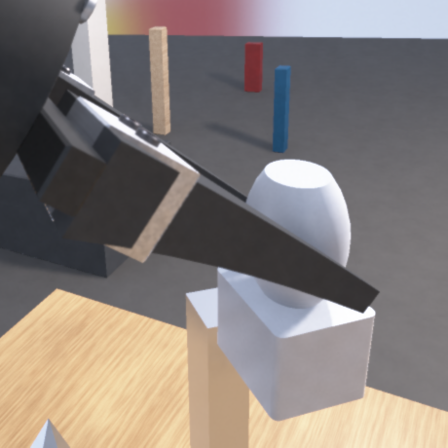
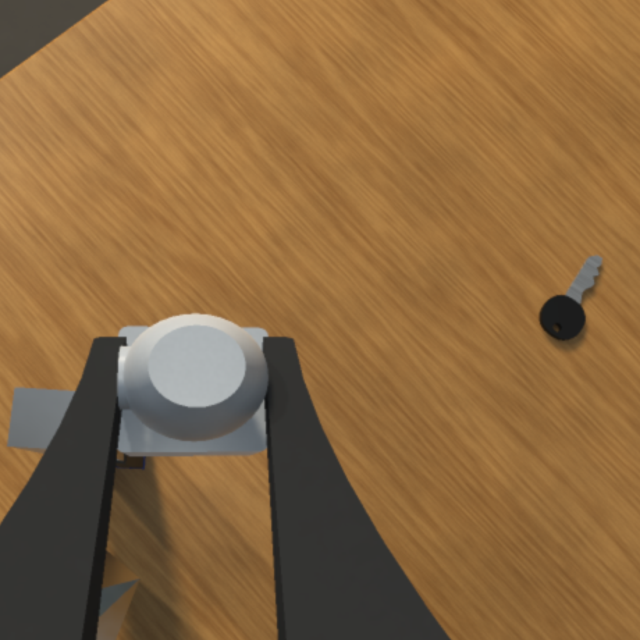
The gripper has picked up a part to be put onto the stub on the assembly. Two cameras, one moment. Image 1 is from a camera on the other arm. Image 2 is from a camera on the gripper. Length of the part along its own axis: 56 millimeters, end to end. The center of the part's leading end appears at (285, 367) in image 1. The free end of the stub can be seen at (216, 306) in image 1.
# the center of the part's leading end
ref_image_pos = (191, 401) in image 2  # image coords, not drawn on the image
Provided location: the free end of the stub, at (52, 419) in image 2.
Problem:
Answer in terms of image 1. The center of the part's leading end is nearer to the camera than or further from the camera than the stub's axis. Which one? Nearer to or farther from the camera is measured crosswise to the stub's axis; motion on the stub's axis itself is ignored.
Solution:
Nearer
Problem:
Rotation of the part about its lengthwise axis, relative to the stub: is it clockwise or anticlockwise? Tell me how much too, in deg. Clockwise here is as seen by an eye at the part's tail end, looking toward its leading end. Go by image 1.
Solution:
Anticlockwise, 4°
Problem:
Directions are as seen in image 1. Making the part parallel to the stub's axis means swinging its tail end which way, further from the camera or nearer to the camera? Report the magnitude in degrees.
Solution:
Further, 2°
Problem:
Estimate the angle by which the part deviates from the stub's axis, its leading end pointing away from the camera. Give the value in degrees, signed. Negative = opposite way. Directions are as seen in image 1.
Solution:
2
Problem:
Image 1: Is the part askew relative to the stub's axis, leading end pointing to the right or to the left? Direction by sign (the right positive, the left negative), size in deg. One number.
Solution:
-1
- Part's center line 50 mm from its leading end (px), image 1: (296, 196)
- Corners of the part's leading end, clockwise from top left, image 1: (214, 341), (295, 322), (367, 397), (273, 423)
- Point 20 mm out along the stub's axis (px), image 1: (216, 249)
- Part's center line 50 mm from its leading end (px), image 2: (196, 370)
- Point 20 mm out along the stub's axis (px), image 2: (33, 410)
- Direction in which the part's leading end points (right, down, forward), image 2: [-0.12, 0.20, 0.97]
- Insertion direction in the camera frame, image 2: [-0.09, 0.21, 0.97]
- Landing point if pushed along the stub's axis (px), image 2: (191, 401)
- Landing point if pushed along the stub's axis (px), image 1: (285, 369)
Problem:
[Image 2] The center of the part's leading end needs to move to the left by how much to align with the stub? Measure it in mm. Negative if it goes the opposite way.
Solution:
31.2
